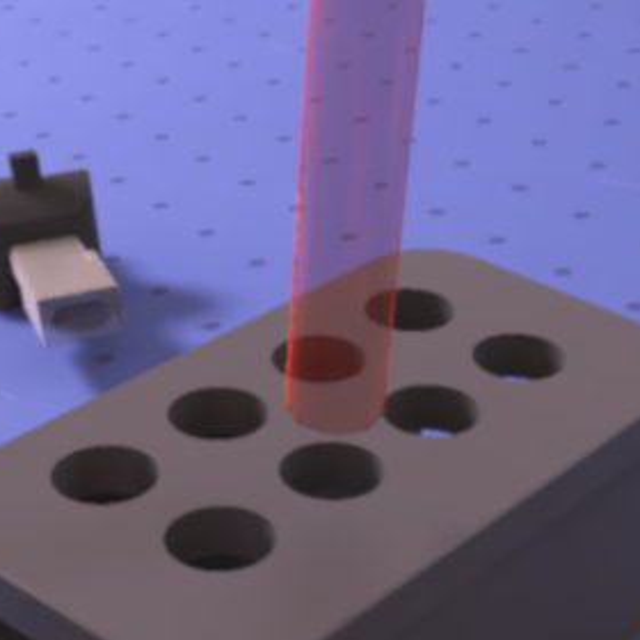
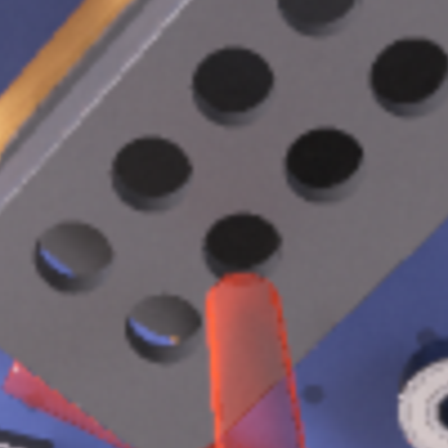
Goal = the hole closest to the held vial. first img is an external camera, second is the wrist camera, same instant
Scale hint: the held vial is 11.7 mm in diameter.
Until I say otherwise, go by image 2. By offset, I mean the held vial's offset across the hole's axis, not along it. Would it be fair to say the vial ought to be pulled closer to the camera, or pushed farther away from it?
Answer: pulled
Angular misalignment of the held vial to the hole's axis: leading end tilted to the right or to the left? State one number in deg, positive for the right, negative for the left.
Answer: -3
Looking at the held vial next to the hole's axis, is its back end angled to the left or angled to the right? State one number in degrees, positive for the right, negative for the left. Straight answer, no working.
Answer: 3
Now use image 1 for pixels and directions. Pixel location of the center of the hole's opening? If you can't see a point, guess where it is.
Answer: (331, 470)
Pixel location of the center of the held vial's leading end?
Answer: (334, 410)
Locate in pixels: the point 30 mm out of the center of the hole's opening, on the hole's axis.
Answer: (336, 249)
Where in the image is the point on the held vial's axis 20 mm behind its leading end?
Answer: (346, 257)
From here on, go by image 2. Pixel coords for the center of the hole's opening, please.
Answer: (242, 250)
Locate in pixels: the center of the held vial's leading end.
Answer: (243, 303)
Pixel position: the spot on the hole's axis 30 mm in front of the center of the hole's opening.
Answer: (243, 333)
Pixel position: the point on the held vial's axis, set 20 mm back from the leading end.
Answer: (250, 363)
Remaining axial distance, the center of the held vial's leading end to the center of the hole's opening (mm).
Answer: 11 mm
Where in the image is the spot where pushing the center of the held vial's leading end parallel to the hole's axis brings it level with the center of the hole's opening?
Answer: (242, 273)
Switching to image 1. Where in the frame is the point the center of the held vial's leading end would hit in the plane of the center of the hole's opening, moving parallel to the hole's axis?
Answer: (332, 489)
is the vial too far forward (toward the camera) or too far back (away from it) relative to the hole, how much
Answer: too far forward, 4 mm
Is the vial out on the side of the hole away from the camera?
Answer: No
